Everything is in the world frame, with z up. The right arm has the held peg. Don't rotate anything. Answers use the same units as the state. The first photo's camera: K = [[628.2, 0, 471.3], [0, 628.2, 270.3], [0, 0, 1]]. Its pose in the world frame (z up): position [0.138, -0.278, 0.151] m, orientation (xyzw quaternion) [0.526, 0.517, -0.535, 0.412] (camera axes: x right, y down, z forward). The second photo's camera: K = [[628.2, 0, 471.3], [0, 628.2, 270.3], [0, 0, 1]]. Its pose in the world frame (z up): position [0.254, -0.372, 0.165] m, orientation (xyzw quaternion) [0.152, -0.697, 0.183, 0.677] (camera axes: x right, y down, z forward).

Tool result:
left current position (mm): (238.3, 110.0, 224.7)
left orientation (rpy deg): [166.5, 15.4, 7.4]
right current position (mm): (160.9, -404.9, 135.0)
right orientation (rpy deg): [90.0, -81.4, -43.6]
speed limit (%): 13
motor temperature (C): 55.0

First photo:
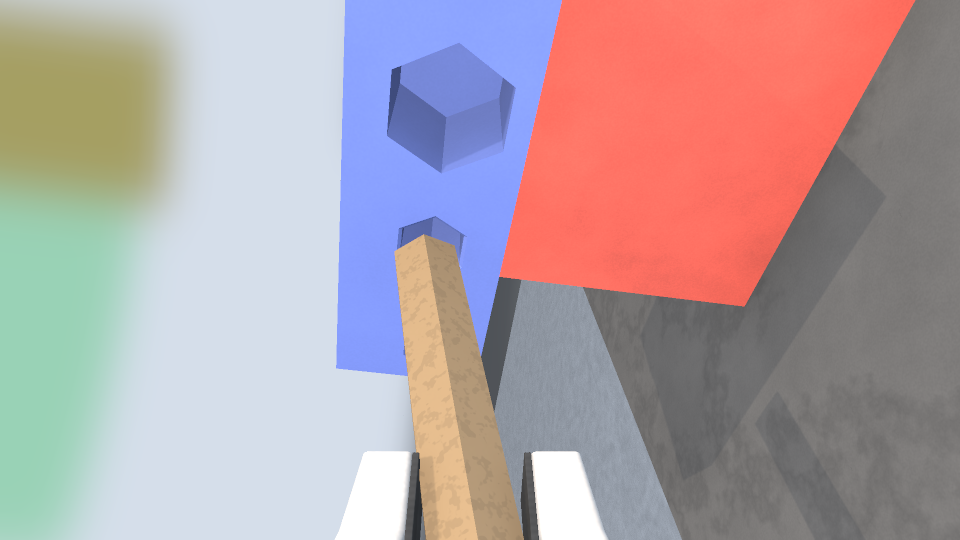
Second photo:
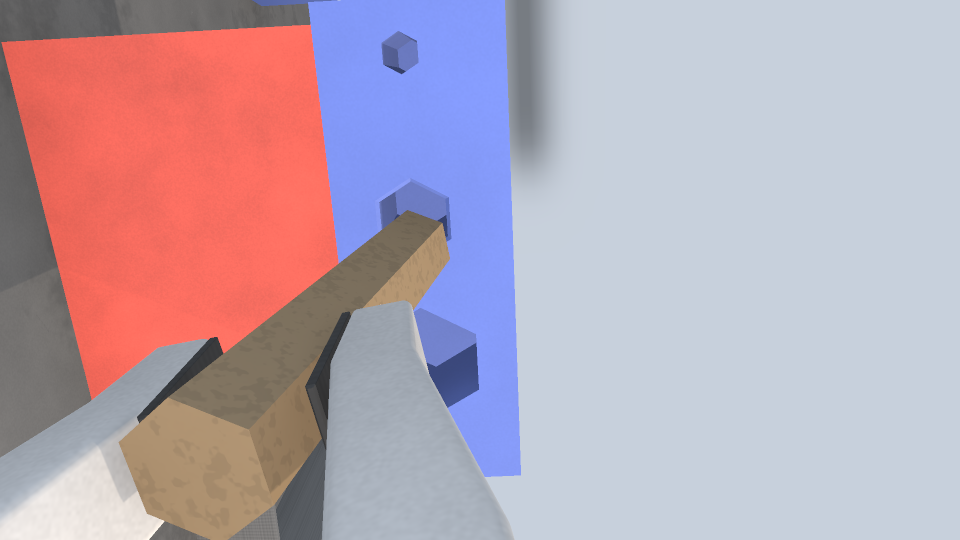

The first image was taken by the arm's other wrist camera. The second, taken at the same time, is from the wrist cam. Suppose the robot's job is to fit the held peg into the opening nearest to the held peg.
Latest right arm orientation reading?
[90.0, -81.4, -43.6]
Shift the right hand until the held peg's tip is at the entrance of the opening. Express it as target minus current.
(-6.0, -11.7, -1.4)
